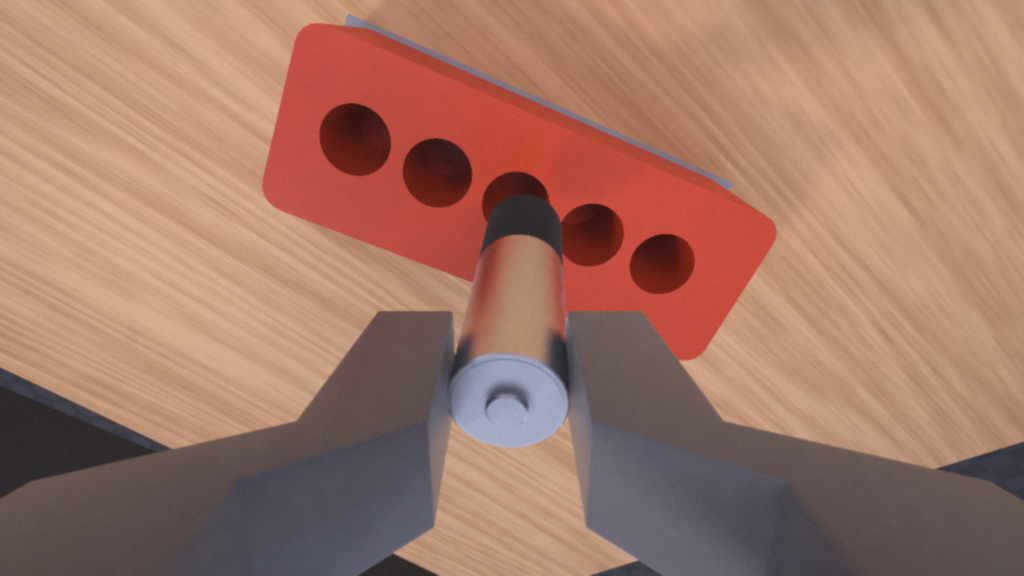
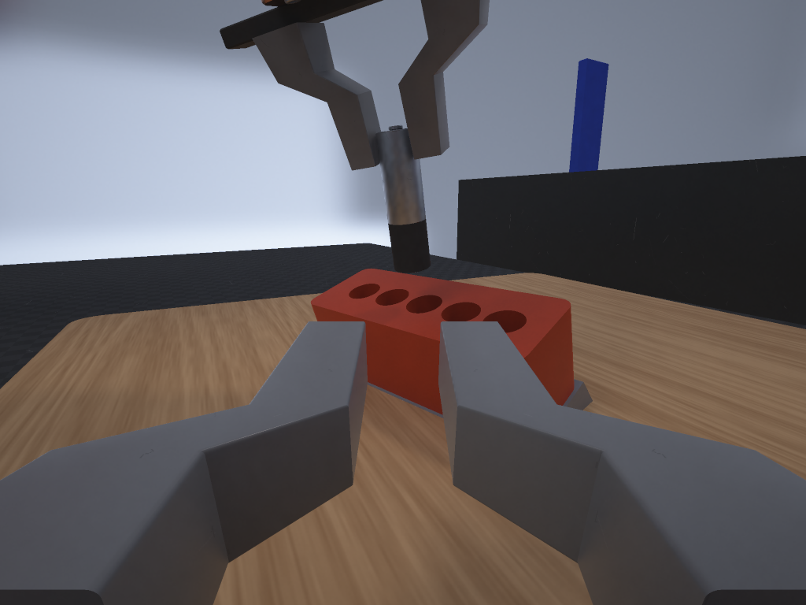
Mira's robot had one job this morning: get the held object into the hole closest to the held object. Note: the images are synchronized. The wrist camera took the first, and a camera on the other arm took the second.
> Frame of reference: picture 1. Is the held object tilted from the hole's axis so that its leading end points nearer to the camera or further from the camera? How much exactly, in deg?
6° nearer
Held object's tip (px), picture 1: (524, 228)

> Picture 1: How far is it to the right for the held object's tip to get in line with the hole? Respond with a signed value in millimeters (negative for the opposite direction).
-1.4

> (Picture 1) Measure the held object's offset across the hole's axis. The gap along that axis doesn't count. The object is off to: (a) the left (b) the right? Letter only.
b
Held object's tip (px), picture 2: (412, 267)
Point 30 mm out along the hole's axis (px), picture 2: (408, 234)
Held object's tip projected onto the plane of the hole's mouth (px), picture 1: (522, 205)
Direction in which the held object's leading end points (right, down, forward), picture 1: [0.06, -0.49, 0.87]

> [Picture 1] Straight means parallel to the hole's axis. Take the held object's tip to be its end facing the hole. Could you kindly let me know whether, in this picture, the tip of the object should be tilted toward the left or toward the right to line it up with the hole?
The tip should be tilted toward the left.
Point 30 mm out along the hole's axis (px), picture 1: (517, 252)
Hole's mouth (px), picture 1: (515, 205)
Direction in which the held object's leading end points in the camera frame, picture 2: [0.12, 0.92, 0.38]
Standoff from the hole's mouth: 16.4 mm
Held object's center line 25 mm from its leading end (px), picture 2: (404, 202)
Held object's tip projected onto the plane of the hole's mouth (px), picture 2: (420, 303)

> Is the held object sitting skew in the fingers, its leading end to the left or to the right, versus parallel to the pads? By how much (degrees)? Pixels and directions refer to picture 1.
4° right
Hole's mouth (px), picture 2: (424, 303)
